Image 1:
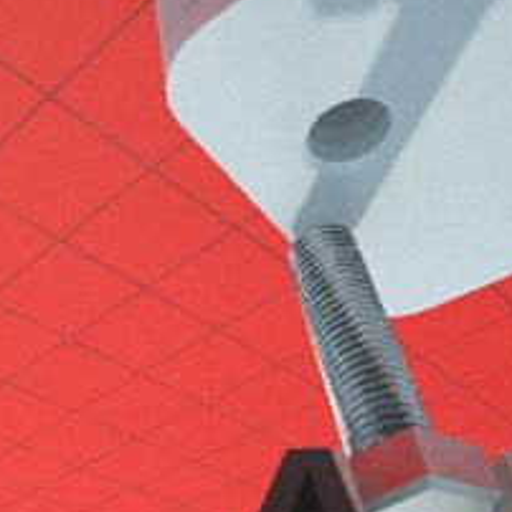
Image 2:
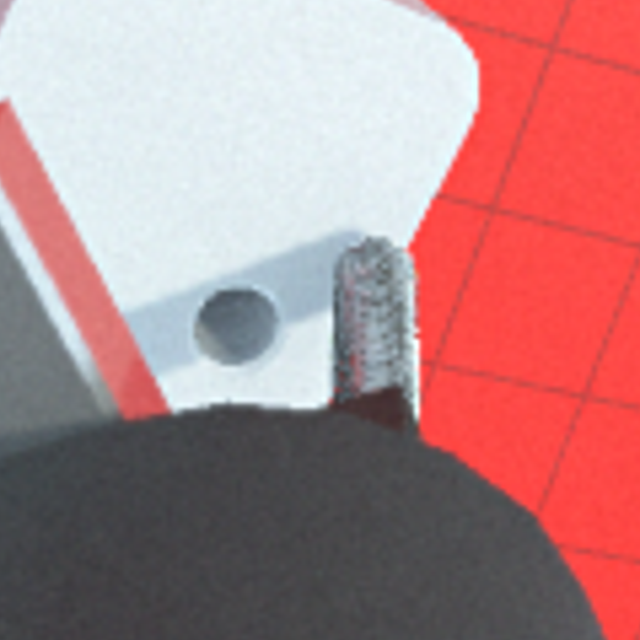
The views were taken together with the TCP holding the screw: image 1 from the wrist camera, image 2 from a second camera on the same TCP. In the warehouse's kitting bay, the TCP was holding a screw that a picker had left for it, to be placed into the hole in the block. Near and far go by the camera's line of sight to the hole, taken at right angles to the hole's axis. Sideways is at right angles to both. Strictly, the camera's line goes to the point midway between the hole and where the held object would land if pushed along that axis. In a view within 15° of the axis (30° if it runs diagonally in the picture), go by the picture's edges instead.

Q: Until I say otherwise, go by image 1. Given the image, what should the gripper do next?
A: Swing the screw's rear end 4.8 deg to the left and 16.0 deg further from the camera, pivoting on its tip. Shift the screw 5.4 mm to the right and 13.6 mm nearer to the camera. Then guide it straight in.
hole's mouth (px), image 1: (350,138)
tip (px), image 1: (321,250)
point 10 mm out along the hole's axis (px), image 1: (368,213)
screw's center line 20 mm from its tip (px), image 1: (360,362)
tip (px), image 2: (375,269)
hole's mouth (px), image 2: (237,330)
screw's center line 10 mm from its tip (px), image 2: (375,326)
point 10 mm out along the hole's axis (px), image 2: (257,376)
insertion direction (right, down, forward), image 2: [-0.25, -0.30, 0.92]
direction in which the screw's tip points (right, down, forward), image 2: [0.00, -0.44, 0.90]
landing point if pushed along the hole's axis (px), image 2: (369,259)
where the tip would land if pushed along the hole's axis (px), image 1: (318,234)
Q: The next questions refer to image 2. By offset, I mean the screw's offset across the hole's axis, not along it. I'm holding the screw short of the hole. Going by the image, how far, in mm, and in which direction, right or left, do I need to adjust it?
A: 14.6 mm, left
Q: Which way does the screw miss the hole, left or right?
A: right
